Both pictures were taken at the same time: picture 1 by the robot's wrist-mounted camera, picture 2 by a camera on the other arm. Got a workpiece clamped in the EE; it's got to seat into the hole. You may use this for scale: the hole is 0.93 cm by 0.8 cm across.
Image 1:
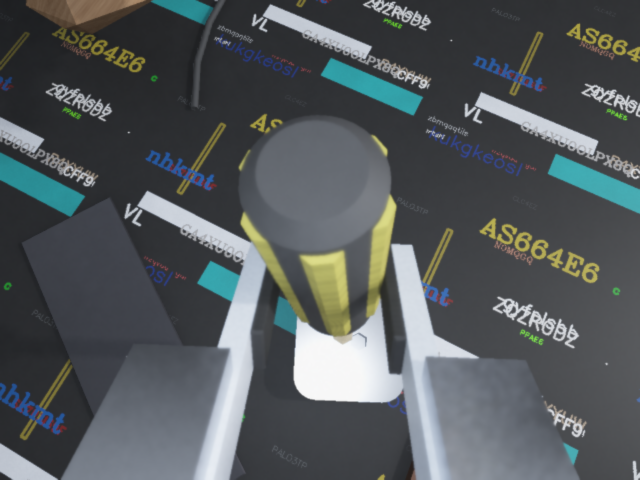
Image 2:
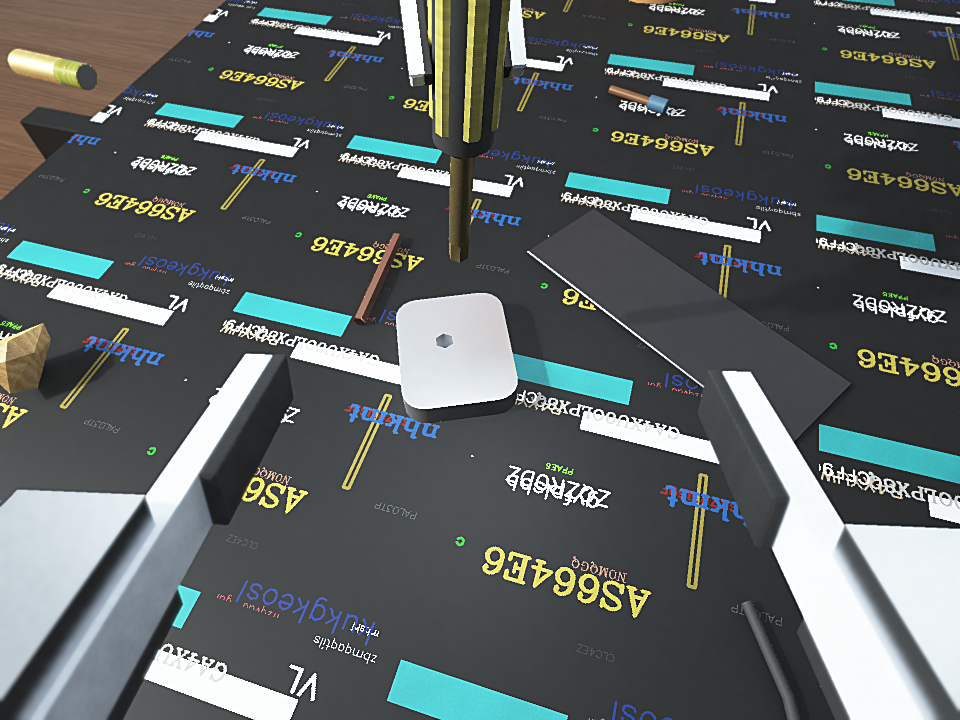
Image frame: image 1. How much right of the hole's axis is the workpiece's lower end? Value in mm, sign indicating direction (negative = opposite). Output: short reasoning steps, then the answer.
Bottom at [342, 334], hole at [358, 341]
Gap along the axis ≈ 54.7 mm
Pushed straight in, it lands at [339, 344]
Its miss has a component of 19.5 px left
Scale that way ≈ 1.98 px/mm
Offset = 19.5 / 1.98 = 9.8 mm
=> -9.8
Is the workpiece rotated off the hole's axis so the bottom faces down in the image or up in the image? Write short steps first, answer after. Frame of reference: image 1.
Bottom at [342, 334]
50 mm back along its center line: [337, 306]
If it were straight, that would be at [348, 319]
The difference has a component of 12.8 px up in the image
At about 3.42 px/mm, that's 12.8 / 3.42 = 3.7 mm
Its back end leans asin(3.7 / 50) = 4° that way, so its bottom points down in the image
=> down
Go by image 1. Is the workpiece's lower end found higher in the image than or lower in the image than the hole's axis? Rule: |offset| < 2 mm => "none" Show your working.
Bottom at [342, 334], hole at [358, 341]
Gap along the axis ≈ 54.7 mm
Pushed straight in, it lands at [339, 344]
Its miss has a component of 2.7 px down in the image
Scale that way ≈ 2.02 px/mm
Offset = 2.7 / 2.02 = 1.3 mm
=> none
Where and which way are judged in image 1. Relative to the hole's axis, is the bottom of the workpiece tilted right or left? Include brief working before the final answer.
Bottom at [342, 334]
50 mm back along its center line: [337, 306]
If it were straight, that would be at [348, 319]
The difference has a component of 10.7 px left
At about 3.41 px/mm, that's 10.7 / 3.41 = 3.1 mm
Its back end leans asin(3.1 / 50) = 4° that way, so its bottom points right
=> right
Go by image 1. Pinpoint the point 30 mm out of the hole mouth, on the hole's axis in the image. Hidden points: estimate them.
[363, 336]
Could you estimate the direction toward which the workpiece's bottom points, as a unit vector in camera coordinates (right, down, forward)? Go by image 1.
[0.08, 0.35, 0.93]
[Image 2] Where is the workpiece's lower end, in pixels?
[458, 255]
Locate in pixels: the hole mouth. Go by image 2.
[444, 340]
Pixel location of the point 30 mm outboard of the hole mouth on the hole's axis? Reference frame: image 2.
[440, 300]
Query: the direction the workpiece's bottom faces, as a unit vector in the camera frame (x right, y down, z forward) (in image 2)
[-0.06, 0.53, 0.84]
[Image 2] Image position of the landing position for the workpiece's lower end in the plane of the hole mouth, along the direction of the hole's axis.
[463, 335]
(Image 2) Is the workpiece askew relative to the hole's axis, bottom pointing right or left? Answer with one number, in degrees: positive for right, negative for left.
-4
